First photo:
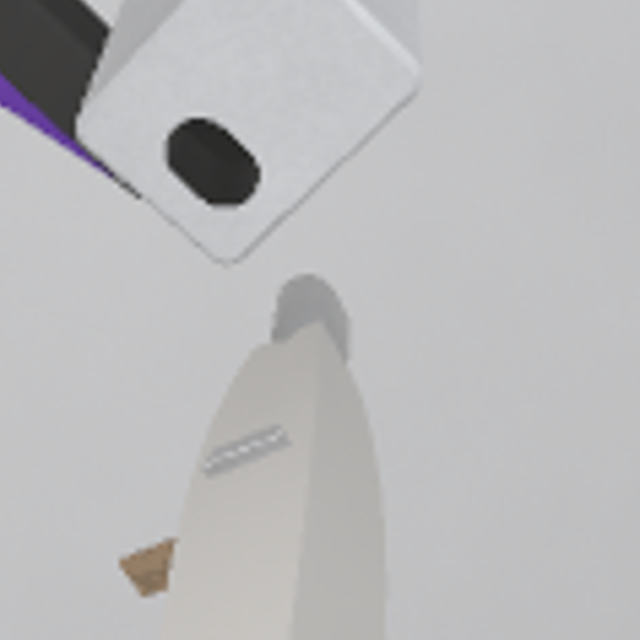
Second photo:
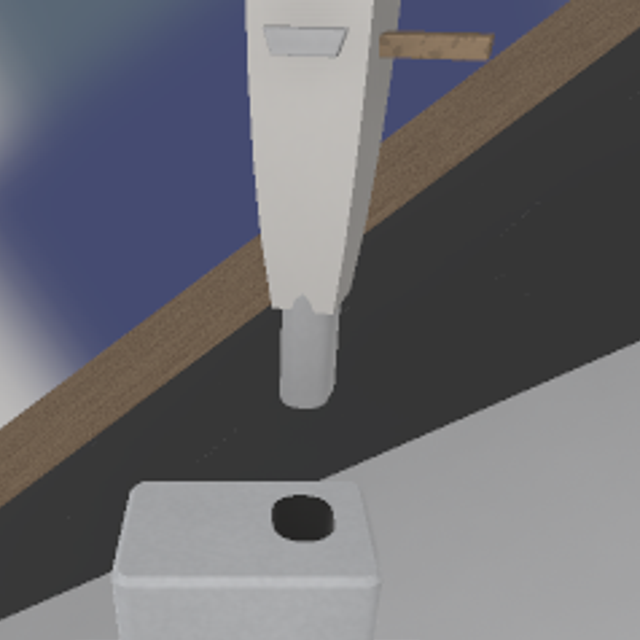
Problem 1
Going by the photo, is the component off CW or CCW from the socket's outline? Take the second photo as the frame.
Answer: It's off 18.4° CW.

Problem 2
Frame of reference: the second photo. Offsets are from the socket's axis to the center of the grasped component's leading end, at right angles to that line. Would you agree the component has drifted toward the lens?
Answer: No

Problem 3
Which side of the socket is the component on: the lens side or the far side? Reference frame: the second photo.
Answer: the far side
